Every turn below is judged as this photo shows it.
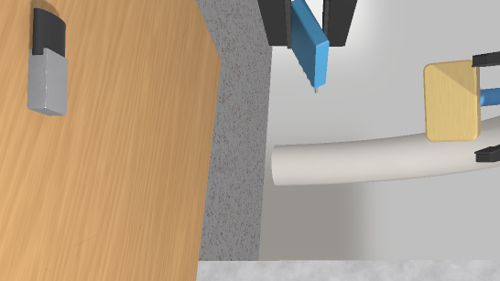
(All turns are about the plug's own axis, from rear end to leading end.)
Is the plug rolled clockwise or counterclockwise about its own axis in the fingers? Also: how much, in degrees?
counterclockwise, 28°
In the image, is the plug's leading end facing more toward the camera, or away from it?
away
